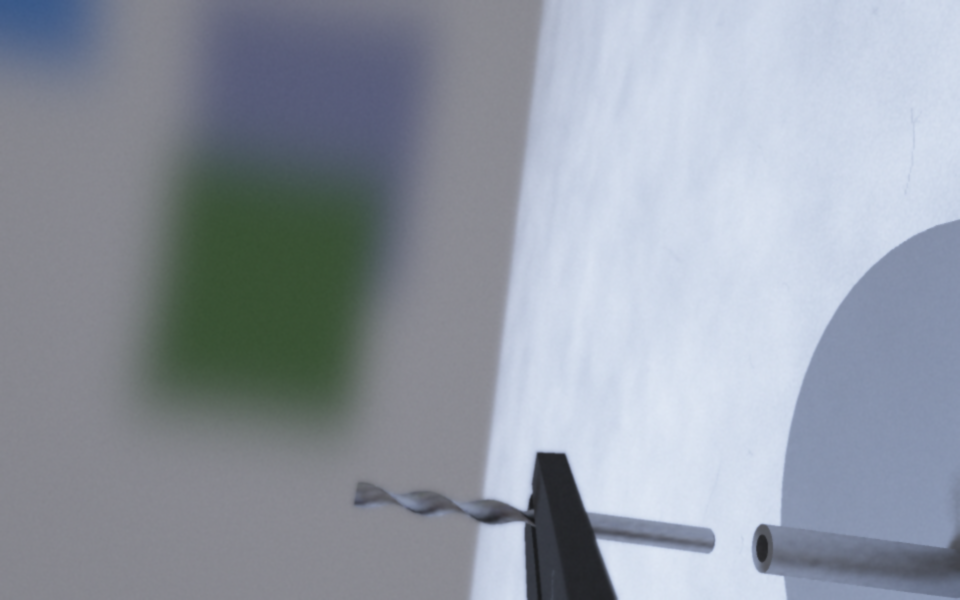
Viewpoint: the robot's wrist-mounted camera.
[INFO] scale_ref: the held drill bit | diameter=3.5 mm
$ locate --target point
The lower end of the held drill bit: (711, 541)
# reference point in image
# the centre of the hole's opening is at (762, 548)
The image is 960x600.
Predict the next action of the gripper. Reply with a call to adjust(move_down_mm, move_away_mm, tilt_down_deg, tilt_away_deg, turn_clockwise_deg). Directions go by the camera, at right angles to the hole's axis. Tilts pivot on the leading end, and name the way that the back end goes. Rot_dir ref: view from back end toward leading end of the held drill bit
adjust(0.1, 0.0, 0, 0, 0)
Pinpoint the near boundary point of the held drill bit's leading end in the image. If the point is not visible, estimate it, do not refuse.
(716, 541)
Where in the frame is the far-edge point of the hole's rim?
(756, 547)
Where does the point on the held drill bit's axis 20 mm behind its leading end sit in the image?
(570, 522)
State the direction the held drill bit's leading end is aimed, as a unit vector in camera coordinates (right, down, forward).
[0.99, 0.15, 0.07]
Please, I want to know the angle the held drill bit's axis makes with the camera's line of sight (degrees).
68.4
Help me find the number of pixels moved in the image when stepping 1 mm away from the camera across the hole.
3.2
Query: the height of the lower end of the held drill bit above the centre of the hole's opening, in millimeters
7.4
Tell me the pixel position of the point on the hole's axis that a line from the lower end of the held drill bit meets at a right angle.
(711, 541)
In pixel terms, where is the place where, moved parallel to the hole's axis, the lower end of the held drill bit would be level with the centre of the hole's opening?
(762, 547)
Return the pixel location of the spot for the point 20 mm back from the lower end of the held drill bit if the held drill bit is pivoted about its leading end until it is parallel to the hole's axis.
(570, 522)
